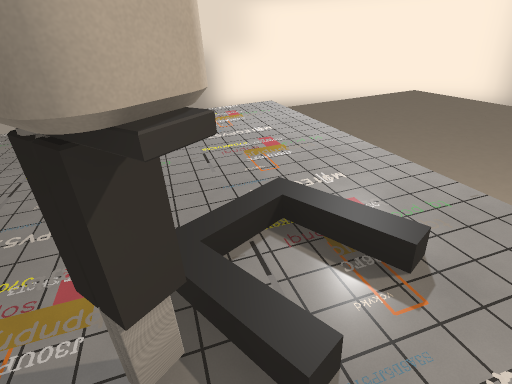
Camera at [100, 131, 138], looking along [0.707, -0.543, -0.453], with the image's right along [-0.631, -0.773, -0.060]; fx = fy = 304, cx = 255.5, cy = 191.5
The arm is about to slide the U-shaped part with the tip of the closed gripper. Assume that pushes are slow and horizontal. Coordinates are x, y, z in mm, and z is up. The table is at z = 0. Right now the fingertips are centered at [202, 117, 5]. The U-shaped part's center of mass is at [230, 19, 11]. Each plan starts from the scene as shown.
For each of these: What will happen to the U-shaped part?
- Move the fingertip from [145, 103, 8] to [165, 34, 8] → It slides, and turns counterclockwise by about 20° (seen from above).
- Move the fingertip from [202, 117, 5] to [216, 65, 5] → It slides along with almost no turn.
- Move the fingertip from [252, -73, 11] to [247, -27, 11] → It slides along with almost no turn.
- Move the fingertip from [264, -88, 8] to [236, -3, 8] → It slides along with almost no turn.
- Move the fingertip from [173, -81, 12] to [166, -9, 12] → It slides, and turns clockwise by about 25° (seen from above).
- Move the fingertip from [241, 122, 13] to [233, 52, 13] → It slides along with almost no turn.
